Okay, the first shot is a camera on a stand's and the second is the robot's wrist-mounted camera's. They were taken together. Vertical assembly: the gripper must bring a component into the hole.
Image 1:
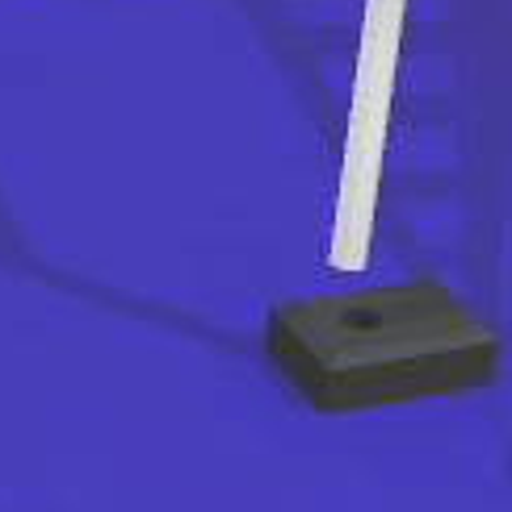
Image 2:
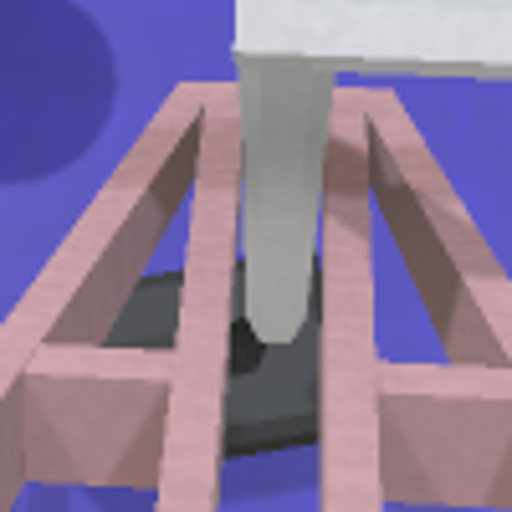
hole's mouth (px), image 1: (361, 319)
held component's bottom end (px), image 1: (347, 264)
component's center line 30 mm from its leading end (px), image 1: (377, 61)
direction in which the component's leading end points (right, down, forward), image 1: [-0.01, 0.85, 0.53]
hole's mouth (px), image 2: (235, 347)
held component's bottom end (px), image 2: (275, 318)
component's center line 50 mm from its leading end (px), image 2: (282, 178)
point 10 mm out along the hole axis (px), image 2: (234, 323)
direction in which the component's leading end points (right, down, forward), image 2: [0.05, 0.32, 0.95]
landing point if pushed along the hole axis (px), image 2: (275, 341)
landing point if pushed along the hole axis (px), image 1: (337, 323)
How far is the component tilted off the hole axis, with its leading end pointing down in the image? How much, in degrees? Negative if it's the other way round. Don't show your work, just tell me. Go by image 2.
-3
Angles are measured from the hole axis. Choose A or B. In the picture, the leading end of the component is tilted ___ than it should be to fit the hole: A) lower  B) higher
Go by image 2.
B
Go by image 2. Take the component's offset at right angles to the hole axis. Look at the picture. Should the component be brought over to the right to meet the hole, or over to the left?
left
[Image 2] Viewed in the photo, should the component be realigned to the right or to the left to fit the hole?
Left
